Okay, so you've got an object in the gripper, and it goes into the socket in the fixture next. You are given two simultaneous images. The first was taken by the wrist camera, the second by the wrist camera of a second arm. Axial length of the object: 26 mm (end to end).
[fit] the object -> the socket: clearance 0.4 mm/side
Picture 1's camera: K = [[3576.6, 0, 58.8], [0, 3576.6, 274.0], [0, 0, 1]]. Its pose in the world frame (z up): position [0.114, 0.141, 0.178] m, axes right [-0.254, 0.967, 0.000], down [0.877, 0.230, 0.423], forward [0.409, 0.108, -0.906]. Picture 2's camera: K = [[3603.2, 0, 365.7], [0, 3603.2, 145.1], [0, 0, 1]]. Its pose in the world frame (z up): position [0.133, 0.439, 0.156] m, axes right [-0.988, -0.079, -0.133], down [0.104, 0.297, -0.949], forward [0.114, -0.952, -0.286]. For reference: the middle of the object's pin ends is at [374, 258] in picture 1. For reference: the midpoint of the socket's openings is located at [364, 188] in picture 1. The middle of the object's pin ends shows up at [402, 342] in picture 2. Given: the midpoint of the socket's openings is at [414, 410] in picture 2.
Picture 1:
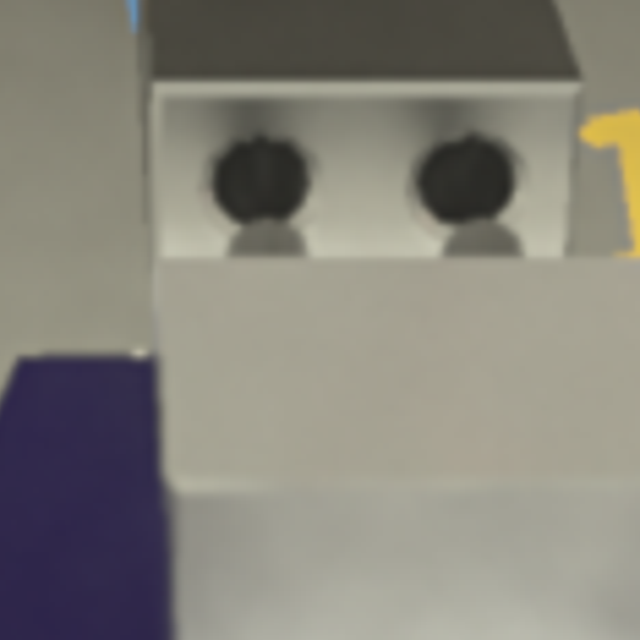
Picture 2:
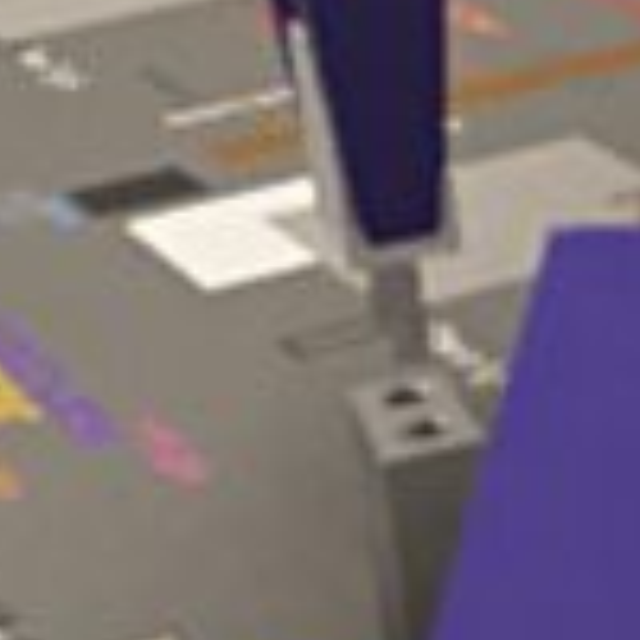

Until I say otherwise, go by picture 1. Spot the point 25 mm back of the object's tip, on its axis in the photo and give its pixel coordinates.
[440, 597]
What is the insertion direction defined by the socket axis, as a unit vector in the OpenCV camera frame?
[0.00, -0.42, 0.91]
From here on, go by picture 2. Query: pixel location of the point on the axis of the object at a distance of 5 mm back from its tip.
[394, 284]
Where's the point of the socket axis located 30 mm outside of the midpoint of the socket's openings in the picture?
[365, 59]
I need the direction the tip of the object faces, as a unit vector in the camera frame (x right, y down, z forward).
[0.13, 0.95, 0.29]
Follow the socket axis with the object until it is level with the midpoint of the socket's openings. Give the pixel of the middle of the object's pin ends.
[412, 410]
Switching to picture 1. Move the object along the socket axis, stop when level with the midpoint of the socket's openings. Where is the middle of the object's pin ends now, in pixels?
[362, 192]
